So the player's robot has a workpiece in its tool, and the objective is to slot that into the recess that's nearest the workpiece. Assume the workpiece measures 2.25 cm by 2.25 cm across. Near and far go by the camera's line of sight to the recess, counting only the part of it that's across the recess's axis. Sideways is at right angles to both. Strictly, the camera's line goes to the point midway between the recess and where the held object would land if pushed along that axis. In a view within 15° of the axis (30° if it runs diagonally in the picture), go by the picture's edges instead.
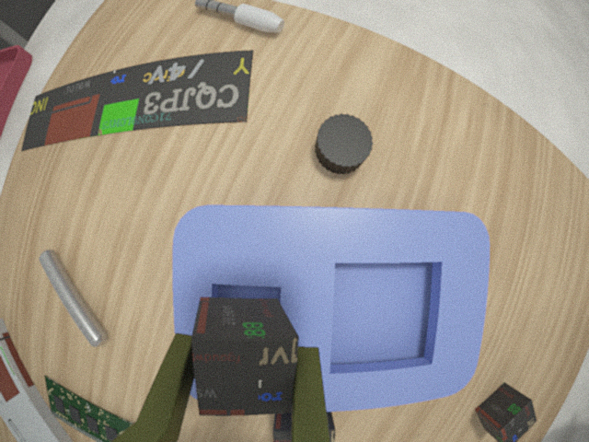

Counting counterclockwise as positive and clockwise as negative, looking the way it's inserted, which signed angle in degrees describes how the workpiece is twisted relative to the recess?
-2°

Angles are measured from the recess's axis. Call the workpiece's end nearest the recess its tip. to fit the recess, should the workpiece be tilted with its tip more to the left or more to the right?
right

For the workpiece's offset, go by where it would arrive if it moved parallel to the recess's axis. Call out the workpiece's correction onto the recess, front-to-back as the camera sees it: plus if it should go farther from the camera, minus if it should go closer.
-1.4 mm

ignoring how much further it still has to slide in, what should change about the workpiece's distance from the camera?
make it closer

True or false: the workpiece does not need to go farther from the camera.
True
